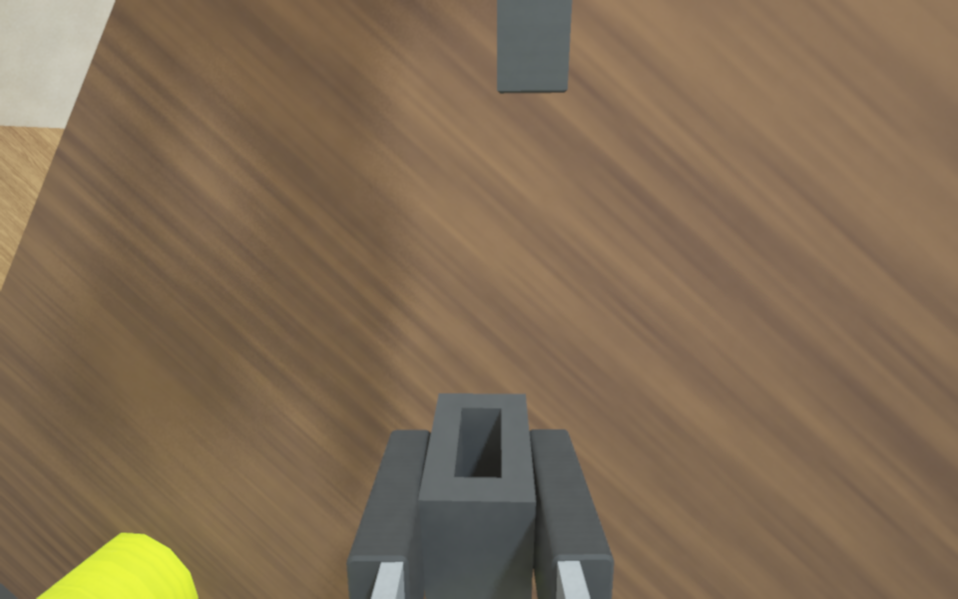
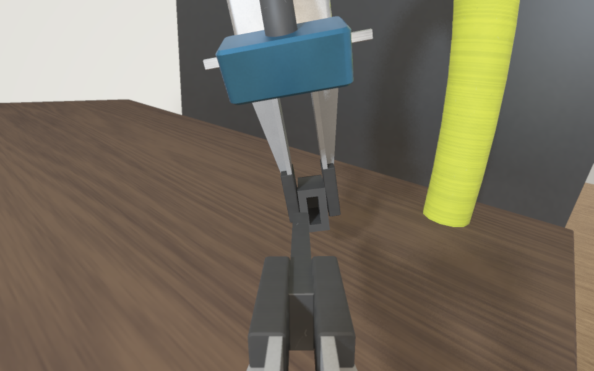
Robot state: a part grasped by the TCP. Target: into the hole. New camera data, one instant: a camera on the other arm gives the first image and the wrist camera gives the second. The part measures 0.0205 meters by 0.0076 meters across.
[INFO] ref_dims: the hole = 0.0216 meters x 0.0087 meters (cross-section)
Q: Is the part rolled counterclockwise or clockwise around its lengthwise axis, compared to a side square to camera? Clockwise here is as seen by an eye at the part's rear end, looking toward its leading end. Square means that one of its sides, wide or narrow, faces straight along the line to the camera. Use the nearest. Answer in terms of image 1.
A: Clockwise
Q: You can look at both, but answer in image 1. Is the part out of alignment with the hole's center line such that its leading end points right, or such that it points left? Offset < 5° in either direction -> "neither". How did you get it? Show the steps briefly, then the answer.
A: Leading end at (536, 92)
10 mm back along its center line: (539, 1)
If it were straight, that would be at (539, 1)
The difference has a component of 0.0 px right
At about 8.42 px/mm, that's 0.0 / 8.42 = 0.0 mm
Its rear end leans asin(0.0 / 10) = 0° that way
So: neither
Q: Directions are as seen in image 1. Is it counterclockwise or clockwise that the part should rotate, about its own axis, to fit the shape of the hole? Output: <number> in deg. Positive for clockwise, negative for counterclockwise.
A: -7
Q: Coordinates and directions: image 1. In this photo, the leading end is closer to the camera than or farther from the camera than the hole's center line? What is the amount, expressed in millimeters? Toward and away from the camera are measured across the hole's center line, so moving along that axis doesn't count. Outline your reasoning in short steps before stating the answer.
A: Image 1: leading end at (536, 92), hole at (479, 439)
Image 2: leading end at (300, 230), hole at (313, 210)
Let g be the gap along the axis, d the offset away from image 1's camera, and s the offset to the right in image 1
s ≈ 8.4 mm
In image 1 it looks 42.3 mm out along the axis: 0.79 g + 0.62 d - 0.03 s = 42.3
In image 2 it looks 9.4 mm out along the axis: 0.34 g + 0.94 d - 0.02 s = 9.4
Solving: g = 64.1 mm, d = -13.0 mm
So: Closer, 13.0 mm
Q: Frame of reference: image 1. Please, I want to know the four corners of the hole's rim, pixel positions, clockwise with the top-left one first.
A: (461, 407), (501, 408), (502, 478), (453, 477)
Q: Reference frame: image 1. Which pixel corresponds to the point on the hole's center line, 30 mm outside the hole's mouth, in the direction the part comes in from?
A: (478, 301)
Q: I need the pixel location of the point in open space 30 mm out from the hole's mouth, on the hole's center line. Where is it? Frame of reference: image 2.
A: (315, 226)
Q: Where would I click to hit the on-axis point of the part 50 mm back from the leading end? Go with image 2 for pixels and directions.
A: (301, 284)
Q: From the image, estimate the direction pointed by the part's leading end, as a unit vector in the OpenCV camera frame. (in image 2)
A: [0.01, -0.26, 0.97]
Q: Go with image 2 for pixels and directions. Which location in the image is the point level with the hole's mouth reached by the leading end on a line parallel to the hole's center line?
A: (300, 195)
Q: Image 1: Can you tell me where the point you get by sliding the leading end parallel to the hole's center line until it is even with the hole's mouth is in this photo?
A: (524, 487)
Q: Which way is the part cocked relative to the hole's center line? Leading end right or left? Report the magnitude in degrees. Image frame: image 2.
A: 0°
